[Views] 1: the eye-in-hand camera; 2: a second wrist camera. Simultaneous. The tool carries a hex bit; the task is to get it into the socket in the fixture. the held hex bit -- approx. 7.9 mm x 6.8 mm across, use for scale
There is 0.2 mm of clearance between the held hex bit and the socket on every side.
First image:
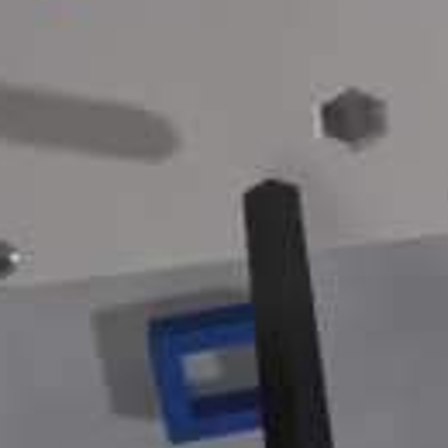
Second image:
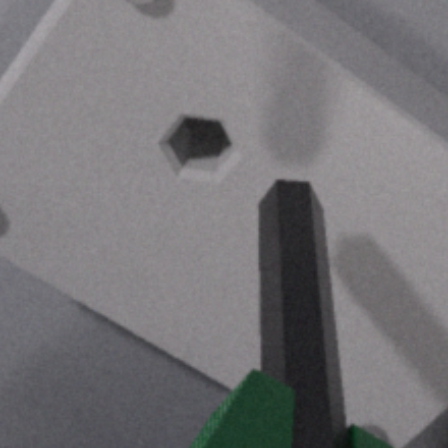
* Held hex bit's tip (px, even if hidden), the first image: (271,198)
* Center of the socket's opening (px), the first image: (350,121)
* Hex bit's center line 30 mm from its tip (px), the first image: (294,405)
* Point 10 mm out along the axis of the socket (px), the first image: (360,166)
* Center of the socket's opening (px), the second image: (200,149)
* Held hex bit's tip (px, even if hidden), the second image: (290,204)
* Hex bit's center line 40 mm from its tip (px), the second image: (301,381)
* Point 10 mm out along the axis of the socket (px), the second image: (190,191)
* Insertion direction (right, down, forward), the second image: [0.00, -0.63, 0.78]
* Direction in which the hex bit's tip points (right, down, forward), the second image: [-0.10, -0.52, 0.85]
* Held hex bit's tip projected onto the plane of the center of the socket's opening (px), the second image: (294,171)
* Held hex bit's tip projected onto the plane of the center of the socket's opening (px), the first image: (267,162)

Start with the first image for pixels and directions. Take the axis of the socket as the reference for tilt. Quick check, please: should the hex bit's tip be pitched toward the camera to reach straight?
No

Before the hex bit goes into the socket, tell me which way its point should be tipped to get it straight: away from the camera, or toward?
Away

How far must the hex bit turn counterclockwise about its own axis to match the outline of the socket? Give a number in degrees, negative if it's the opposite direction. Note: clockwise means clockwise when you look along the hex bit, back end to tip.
-1

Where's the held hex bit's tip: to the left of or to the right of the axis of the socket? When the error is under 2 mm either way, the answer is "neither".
Left

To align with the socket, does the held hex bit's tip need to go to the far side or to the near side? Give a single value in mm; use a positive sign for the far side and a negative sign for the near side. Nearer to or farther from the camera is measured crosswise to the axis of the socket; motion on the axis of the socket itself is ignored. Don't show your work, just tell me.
-3.9

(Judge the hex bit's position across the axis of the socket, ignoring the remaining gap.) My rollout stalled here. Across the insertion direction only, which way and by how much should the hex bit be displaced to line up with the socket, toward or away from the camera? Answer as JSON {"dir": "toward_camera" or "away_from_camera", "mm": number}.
{"dir": "toward_camera", "mm": 3.9}
